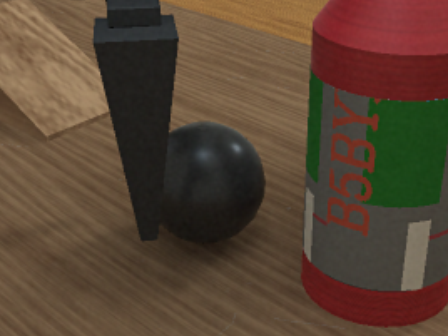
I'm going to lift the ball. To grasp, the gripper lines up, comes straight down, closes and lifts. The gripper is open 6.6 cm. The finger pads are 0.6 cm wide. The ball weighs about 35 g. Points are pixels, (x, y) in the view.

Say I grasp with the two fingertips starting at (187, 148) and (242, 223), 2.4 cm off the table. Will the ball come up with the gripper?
Yes.
